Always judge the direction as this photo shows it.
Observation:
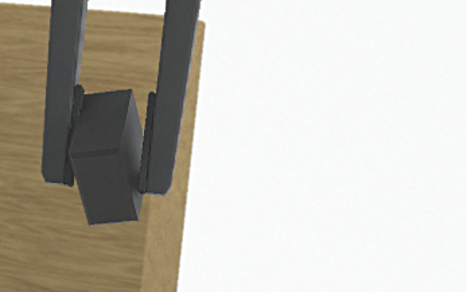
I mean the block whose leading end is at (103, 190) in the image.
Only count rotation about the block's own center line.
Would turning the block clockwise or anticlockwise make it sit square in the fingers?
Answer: clockwise
